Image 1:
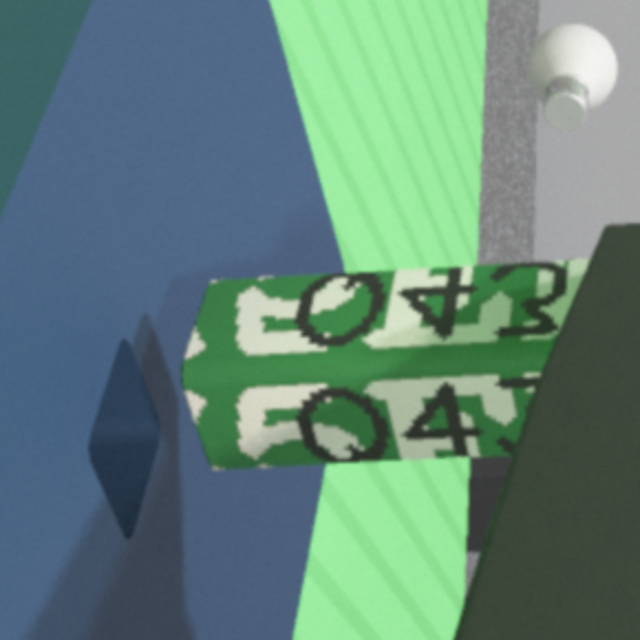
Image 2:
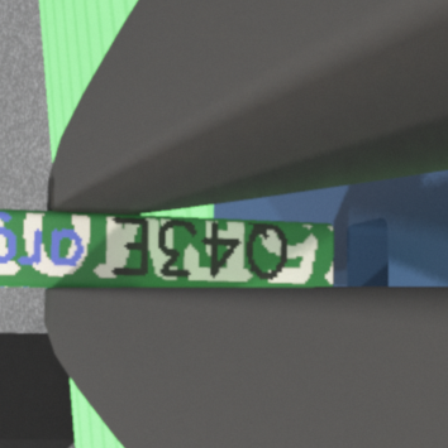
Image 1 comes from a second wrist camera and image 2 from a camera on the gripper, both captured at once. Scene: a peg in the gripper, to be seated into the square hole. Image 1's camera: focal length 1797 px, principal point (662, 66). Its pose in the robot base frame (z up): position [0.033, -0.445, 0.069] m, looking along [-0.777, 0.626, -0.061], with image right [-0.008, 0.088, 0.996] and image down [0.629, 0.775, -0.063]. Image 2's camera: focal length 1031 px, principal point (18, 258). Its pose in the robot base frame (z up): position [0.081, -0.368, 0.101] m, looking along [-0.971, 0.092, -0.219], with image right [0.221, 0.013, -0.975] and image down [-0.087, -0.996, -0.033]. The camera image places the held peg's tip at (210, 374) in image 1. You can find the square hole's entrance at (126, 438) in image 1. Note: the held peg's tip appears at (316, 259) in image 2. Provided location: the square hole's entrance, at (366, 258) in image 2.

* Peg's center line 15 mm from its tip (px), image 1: (428, 362)
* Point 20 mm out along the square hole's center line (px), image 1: (425, 423)
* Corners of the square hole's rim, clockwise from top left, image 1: (123, 329), (163, 428), (129, 548), (85, 450)
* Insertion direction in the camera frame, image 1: [-1.00, 0.06, 0.06]
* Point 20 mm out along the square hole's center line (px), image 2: (228, 253)
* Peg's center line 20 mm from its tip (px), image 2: (180, 255)
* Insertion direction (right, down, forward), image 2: [0.98, 0.03, 0.22]
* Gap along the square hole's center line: 4.5 mm
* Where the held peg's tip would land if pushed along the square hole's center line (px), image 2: (345, 260)
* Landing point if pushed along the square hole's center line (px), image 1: (145, 378)
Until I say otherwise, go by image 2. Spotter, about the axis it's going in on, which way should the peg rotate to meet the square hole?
Counterclockwise
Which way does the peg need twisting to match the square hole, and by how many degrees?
Counterclockwise, 3.5°
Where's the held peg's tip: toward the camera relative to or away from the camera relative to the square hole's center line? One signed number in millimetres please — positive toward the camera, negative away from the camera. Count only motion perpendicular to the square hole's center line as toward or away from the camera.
-5.3
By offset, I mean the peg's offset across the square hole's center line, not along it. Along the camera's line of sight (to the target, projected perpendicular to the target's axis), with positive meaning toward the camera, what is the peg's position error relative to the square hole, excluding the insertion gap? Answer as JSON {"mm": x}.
{"mm": -5.3}
